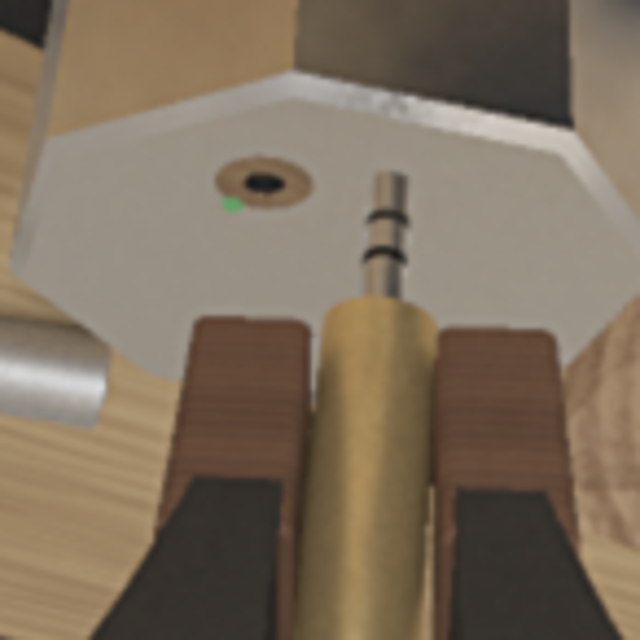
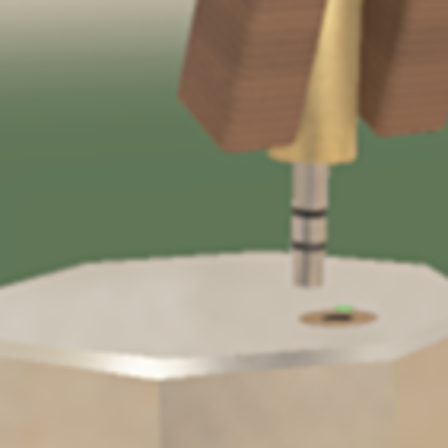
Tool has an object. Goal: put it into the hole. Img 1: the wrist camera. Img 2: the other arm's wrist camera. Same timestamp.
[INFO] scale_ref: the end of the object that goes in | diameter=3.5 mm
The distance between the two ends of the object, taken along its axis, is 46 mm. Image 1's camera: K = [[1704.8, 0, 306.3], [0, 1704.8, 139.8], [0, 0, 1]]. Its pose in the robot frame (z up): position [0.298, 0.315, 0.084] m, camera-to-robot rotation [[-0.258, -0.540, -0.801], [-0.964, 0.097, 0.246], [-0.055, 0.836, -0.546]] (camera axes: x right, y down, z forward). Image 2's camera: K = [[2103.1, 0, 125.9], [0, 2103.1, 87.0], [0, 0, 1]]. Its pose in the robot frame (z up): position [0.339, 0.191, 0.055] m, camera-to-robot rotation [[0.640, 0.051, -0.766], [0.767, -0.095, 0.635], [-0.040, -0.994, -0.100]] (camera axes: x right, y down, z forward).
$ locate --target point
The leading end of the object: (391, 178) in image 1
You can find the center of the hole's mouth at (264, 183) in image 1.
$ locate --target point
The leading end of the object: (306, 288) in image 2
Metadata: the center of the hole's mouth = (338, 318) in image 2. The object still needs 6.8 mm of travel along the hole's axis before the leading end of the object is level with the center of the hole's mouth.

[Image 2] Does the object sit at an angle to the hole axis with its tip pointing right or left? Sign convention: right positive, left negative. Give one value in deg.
-4
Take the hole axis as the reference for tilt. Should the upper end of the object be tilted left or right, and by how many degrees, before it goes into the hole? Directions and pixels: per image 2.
Left, 4 degrees
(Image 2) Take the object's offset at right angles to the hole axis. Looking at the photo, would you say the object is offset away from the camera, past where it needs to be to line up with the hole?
No
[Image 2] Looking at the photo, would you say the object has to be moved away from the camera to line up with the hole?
Yes
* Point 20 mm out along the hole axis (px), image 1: (247, 388)
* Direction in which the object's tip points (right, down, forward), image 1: [0.09, -0.79, 0.60]
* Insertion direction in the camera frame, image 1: [0.05, -0.84, 0.55]
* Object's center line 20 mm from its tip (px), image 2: (313, 98)
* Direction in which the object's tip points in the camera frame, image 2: [-0.02, 0.99, 0.15]
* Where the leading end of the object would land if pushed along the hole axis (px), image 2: (308, 352)
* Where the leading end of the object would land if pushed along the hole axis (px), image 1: (393, 109)
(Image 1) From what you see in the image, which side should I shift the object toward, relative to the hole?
The left
